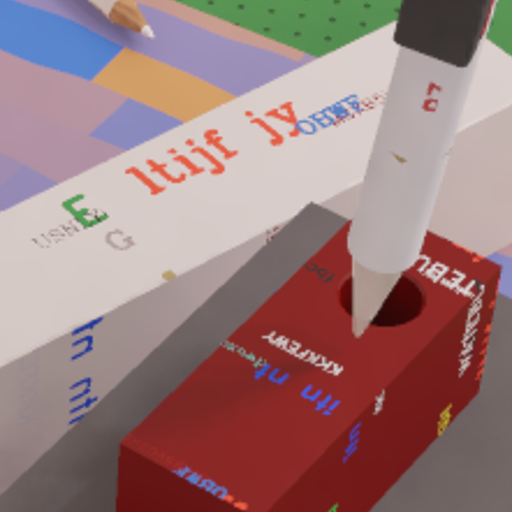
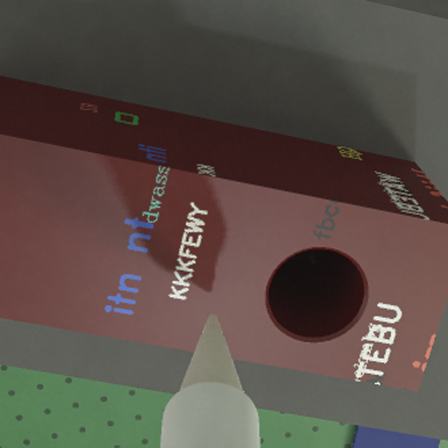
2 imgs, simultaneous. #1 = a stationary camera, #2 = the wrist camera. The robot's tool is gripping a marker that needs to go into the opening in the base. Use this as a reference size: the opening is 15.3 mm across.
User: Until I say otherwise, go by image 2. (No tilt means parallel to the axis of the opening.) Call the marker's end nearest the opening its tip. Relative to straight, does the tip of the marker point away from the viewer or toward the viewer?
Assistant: toward
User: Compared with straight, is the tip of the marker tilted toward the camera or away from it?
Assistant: The tip is tilted 5° toward the camera.
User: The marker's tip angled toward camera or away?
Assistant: toward
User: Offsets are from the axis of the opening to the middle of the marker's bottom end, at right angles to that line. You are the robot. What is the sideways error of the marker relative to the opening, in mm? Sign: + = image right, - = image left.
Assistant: -16.4 mm
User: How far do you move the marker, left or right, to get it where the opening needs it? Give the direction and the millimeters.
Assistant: 16.4 mm right
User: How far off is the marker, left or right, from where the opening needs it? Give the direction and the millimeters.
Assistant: 16.4 mm left
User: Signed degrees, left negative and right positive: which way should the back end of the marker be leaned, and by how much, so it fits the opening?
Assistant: +6°
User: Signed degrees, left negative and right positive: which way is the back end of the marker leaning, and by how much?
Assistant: -6°
